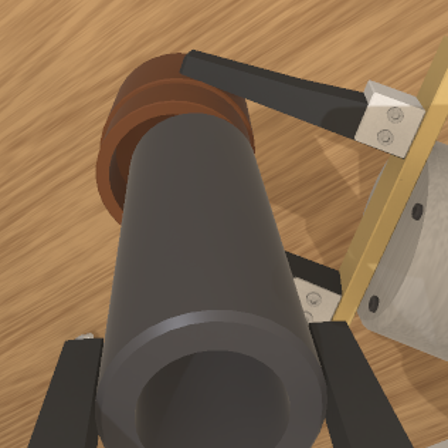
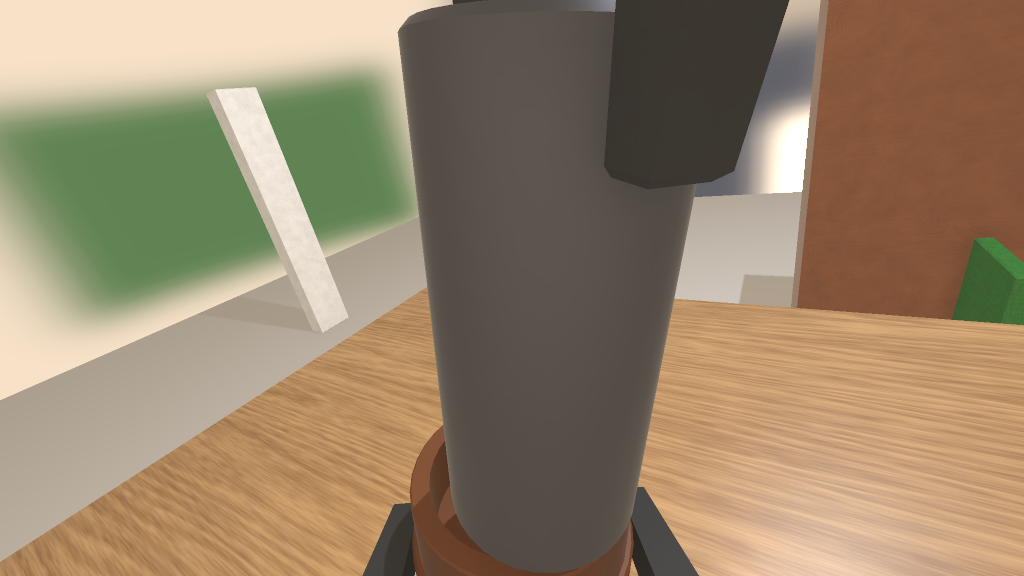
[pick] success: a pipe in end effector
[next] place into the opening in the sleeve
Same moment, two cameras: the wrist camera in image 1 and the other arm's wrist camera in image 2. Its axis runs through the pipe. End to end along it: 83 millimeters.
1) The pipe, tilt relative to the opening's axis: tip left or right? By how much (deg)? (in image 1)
Left, 3 degrees

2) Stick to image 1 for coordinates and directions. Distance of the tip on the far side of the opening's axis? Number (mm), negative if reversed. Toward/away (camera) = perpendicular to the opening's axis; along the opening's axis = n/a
-2.9

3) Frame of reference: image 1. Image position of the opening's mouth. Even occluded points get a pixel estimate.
(175, 176)

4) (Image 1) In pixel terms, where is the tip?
(193, 172)

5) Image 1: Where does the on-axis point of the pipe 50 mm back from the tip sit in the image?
(202, 282)

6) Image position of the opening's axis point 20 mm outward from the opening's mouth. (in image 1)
(172, 211)

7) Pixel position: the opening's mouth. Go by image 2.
(521, 466)

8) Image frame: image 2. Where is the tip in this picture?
(541, 474)

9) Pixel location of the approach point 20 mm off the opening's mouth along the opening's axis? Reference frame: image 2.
(519, 396)

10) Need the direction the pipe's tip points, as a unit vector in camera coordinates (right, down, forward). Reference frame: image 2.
[0.00, 0.90, 0.44]

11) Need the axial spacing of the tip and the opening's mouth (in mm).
2.4 mm

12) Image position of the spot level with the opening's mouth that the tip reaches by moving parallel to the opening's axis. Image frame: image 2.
(541, 482)

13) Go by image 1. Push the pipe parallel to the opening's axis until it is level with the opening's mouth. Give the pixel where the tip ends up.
(193, 168)

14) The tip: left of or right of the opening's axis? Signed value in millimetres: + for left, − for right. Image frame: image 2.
-4.6

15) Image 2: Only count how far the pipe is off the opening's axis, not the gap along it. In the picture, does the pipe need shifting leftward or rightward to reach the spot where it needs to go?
It needs shifting leftward.

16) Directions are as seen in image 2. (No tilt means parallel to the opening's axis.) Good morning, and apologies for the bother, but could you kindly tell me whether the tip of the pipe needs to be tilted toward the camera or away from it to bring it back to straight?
Toward

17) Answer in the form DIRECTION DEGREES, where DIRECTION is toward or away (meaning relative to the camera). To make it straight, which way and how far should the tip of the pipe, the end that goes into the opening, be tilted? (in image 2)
toward 3
